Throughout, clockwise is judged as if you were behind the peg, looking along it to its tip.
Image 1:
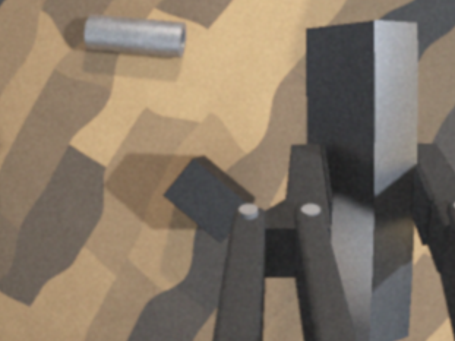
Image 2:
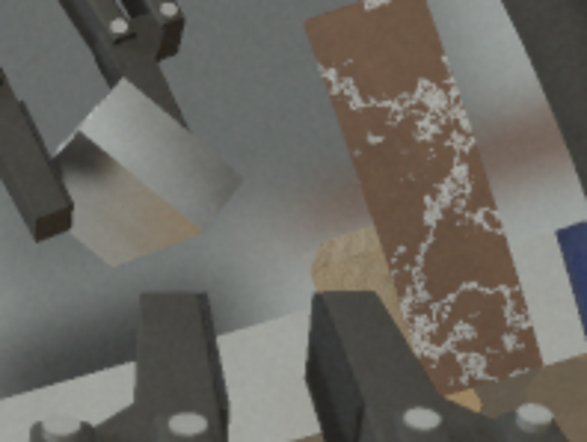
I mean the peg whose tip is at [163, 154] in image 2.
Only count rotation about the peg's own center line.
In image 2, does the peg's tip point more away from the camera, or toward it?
toward
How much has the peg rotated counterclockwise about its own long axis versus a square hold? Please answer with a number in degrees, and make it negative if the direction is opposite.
-29
